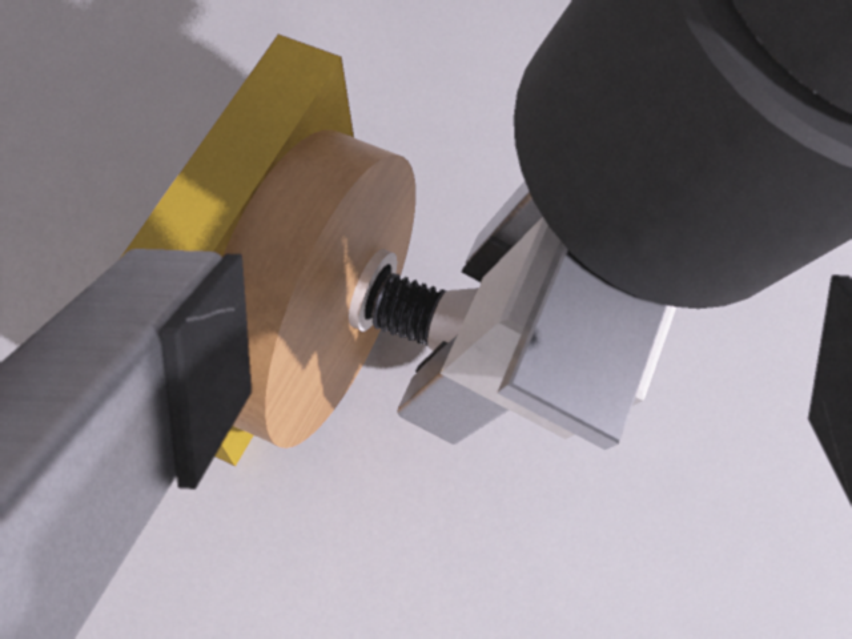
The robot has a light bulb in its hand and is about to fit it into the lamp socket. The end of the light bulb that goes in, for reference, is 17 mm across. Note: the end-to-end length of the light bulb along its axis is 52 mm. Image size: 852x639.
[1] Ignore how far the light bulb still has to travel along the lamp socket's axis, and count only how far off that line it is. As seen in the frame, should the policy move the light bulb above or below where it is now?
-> Above
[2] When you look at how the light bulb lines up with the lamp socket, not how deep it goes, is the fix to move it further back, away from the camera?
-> Yes
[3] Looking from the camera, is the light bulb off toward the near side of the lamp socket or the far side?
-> Near side
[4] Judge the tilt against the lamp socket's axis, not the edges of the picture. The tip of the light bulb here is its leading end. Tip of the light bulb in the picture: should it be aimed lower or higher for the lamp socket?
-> higher
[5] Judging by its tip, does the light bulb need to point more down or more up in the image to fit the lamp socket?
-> up
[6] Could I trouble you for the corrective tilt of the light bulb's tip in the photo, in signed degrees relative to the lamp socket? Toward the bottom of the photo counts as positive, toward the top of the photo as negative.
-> -4°
